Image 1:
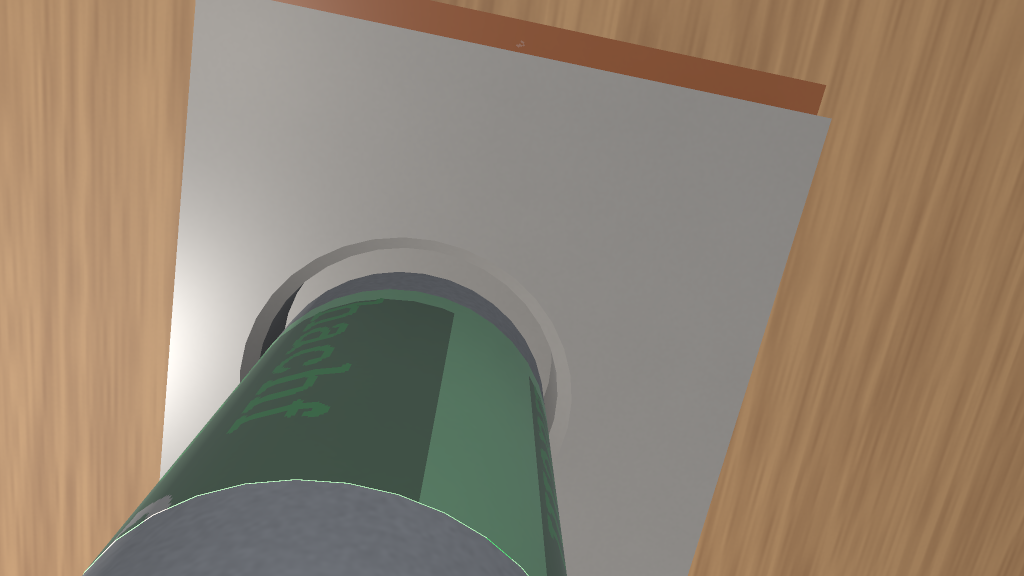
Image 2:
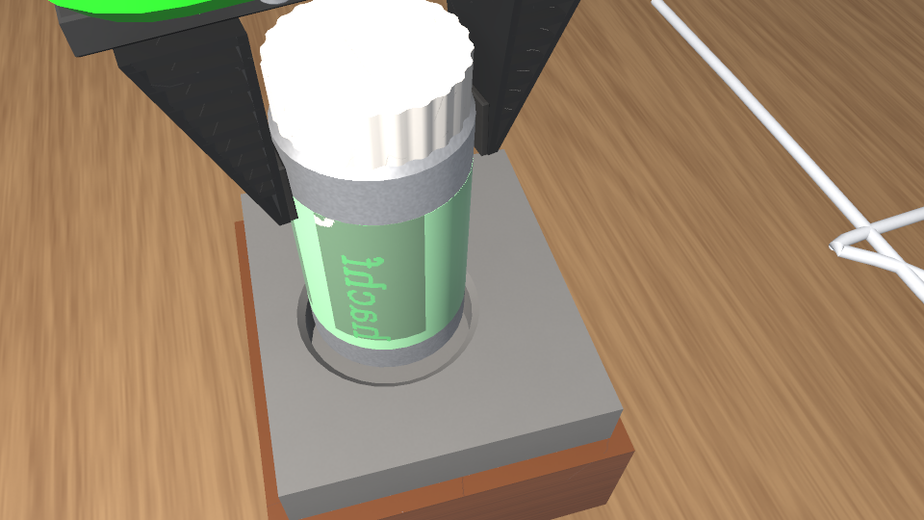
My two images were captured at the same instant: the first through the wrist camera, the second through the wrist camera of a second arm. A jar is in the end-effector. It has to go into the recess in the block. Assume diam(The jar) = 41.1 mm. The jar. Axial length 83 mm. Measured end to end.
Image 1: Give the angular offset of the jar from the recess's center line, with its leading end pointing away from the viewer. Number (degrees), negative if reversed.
0
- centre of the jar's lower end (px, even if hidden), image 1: (406, 399)
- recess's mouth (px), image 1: (406, 399)
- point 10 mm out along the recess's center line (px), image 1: (397, 430)
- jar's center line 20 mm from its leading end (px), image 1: (387, 468)
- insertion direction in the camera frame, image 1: [-0.01, -0.29, 0.96]
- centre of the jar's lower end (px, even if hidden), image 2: (389, 305)
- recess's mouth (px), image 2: (388, 305)
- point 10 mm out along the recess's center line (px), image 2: (387, 284)
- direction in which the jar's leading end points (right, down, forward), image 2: [-0.03, 0.62, 0.78]
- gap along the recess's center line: 0.2 mm
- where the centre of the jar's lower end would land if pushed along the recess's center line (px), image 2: (389, 305)
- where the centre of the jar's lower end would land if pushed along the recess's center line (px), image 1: (406, 399)
